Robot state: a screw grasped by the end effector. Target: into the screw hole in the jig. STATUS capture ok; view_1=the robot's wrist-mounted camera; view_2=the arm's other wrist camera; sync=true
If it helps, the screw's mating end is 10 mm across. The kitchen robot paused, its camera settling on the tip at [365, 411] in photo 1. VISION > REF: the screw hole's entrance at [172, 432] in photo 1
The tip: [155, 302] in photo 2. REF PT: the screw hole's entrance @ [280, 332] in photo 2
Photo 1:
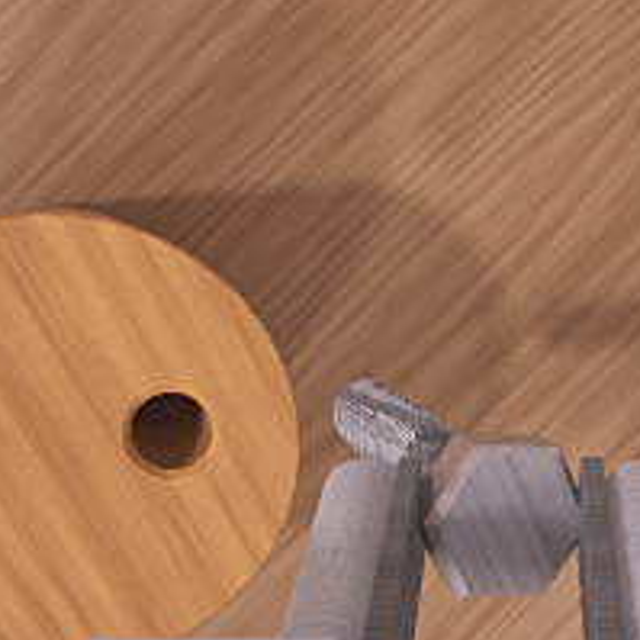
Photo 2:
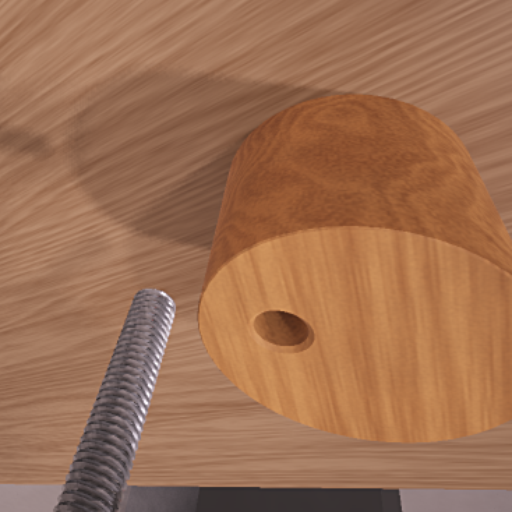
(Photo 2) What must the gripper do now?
Shift the screw 26.7 mm right. Then push it straight in.
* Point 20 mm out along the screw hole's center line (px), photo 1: [188, 464]
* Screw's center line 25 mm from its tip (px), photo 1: [416, 450]
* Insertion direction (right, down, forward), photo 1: [-0.37, -0.24, 0.89]
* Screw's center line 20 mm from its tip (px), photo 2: [131, 375]
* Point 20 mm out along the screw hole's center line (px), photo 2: [275, 418]
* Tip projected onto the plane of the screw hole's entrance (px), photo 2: [156, 299]
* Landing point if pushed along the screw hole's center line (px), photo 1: [364, 410]
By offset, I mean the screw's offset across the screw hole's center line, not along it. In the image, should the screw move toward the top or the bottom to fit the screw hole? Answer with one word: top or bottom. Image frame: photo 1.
bottom
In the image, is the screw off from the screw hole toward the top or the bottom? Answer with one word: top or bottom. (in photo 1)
top
